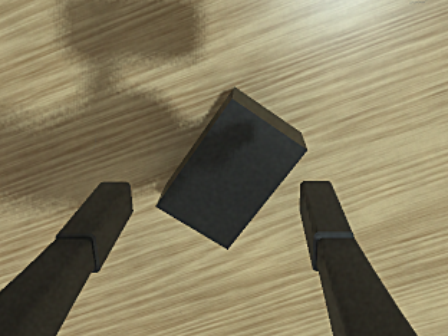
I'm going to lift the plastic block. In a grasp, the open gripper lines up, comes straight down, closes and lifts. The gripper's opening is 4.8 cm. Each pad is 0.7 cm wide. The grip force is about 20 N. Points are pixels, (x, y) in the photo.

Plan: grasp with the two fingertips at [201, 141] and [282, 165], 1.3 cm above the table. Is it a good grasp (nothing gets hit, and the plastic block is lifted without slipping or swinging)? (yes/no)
no
